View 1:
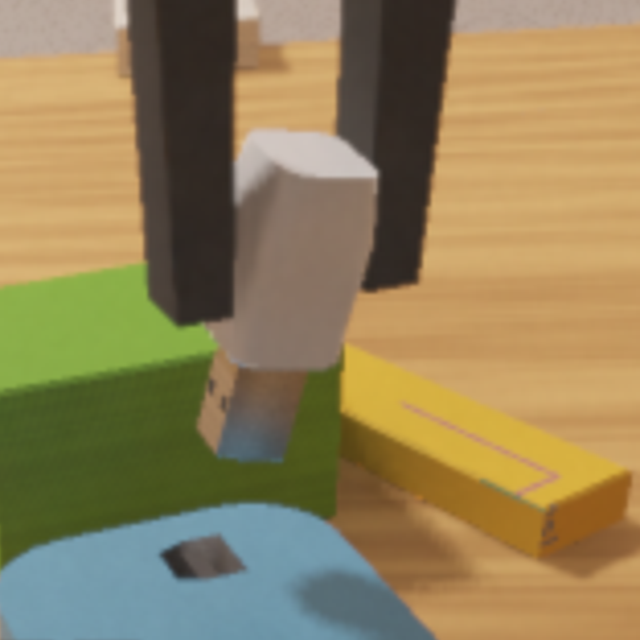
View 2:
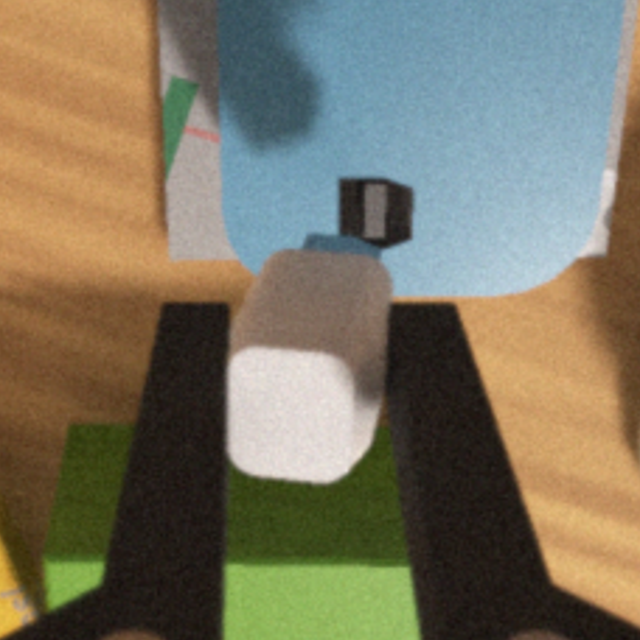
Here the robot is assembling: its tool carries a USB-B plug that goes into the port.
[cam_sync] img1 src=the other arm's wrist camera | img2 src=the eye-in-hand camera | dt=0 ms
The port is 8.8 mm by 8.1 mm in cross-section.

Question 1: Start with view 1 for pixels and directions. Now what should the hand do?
Tilt the USB-B plug's tail end 13° left, pivoting on its tip. Move the USB-B plug 3.9 mm left and 1.2 mm towards the camera. Then slide it straight in.
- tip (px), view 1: (237, 442)
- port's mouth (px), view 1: (200, 558)
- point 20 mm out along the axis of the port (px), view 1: (200, 394)
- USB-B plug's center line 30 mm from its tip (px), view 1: (309, 165)
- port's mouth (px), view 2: (375, 214)
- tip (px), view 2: (344, 272)
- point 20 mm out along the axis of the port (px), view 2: (390, 306)
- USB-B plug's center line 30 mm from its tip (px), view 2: (292, 409)
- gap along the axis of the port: 13.7 mm
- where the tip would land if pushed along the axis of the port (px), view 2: (337, 212)
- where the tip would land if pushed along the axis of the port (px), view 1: (235, 553)
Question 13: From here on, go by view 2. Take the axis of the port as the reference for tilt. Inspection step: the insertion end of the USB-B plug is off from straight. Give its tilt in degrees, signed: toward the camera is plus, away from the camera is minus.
-8°
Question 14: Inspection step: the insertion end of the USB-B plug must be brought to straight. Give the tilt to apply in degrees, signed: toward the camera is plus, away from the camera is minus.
8°
